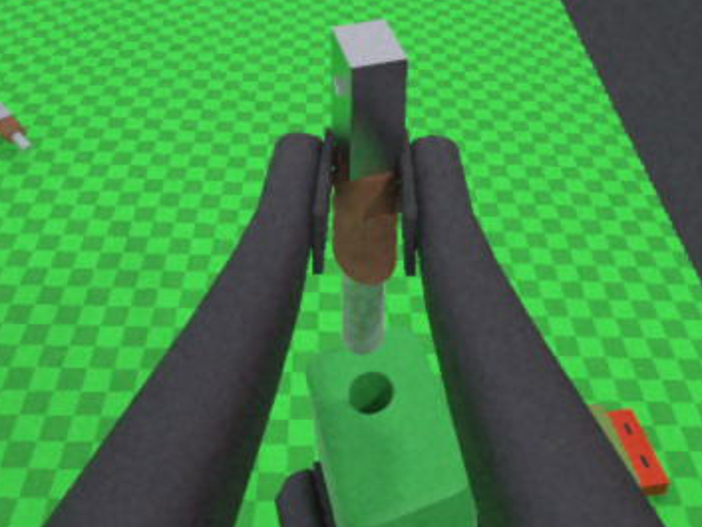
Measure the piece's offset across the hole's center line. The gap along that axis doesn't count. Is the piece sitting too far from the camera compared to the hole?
No

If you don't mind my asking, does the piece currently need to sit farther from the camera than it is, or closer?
farther

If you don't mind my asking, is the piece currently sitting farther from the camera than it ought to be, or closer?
closer

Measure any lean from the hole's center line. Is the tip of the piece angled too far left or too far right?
Too far left

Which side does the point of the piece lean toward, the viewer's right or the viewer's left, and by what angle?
The viewer's left, 7°

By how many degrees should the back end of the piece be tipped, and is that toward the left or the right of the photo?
7°, toward the left.
